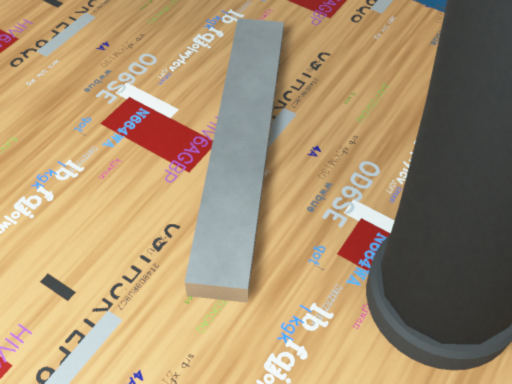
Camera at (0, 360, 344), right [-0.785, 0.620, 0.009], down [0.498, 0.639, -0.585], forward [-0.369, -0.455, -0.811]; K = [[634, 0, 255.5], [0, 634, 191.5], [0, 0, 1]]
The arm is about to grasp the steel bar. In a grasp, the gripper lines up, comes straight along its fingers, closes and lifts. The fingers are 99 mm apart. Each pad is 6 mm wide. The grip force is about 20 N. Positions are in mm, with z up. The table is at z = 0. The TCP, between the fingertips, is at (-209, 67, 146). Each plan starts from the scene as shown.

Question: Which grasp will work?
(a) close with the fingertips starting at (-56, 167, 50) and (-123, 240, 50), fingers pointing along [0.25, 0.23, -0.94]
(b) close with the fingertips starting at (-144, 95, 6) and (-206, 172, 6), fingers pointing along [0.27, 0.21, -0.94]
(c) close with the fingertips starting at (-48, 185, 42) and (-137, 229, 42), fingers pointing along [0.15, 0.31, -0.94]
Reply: (b)
